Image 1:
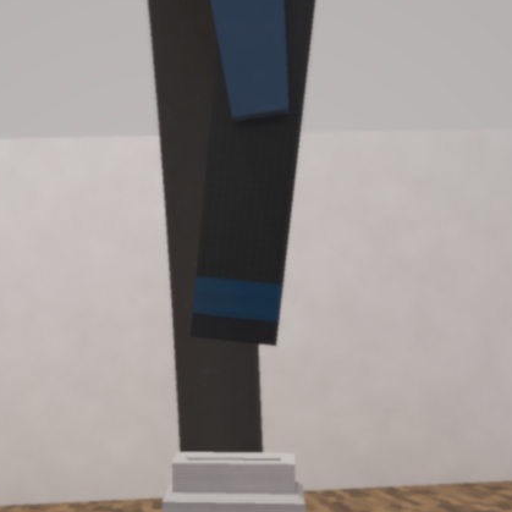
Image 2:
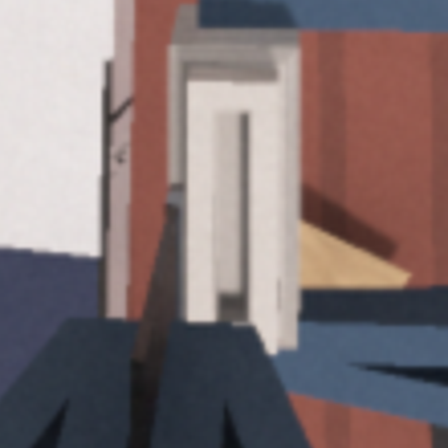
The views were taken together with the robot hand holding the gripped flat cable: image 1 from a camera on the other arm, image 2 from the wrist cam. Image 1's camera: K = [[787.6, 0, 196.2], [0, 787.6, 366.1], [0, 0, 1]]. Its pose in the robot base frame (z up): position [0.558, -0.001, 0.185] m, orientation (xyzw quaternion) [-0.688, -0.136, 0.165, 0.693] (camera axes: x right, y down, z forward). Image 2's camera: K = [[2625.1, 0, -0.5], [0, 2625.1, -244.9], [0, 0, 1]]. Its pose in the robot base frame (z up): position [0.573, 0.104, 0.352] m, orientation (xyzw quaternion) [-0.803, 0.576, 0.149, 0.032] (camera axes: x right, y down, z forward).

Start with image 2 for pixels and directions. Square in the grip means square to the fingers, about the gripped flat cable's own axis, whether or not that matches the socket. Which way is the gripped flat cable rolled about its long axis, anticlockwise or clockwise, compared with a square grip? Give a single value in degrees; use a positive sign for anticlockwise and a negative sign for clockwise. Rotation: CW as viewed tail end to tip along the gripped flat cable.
0.1
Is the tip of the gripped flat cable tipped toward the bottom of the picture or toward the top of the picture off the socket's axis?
Down
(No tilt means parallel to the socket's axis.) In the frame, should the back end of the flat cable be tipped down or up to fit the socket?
down
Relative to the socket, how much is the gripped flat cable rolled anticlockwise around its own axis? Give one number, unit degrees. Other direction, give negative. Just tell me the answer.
0.0
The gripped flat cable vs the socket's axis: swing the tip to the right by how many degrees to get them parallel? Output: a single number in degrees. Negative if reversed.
0.6
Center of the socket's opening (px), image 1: (234, 457)
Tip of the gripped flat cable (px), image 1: (233, 341)
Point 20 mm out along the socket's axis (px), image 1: (232, 337)
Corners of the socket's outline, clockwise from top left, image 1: (188, 455), (281, 456), (281, 460), (186, 459)
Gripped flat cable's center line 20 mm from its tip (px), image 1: (246, 218)
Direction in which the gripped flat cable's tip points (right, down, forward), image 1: [-0.09, 0.98, 0.18]
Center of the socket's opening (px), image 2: (232, 218)
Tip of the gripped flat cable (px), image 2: (177, 293)
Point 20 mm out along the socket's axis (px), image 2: (225, 298)
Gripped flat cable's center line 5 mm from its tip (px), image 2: (175, 306)
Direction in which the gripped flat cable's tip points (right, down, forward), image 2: [0.10, 0.03, 0.99]
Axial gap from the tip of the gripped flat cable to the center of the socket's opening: 19.0 mm
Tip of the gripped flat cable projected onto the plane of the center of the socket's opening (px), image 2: (188, 217)
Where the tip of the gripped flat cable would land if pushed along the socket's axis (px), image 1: (234, 452)
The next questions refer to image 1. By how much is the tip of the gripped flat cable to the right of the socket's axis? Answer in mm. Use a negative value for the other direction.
0.1
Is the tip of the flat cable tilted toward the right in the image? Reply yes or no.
no
